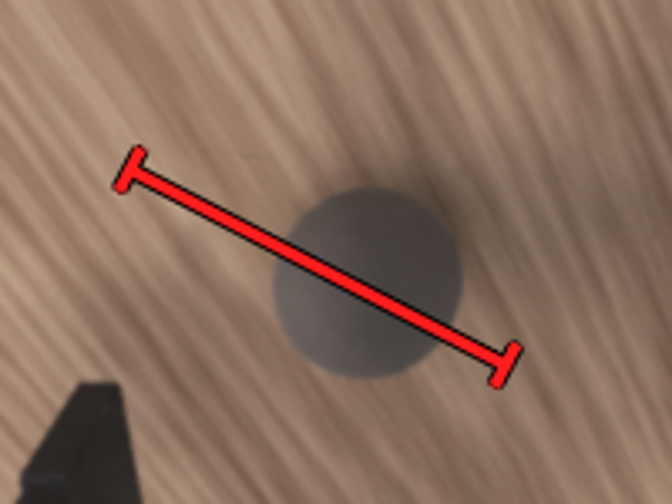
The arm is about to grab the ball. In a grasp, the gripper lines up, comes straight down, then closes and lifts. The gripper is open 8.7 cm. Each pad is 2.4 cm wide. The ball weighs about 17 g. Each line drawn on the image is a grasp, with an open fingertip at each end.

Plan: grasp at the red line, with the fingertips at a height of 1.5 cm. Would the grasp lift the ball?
Yes
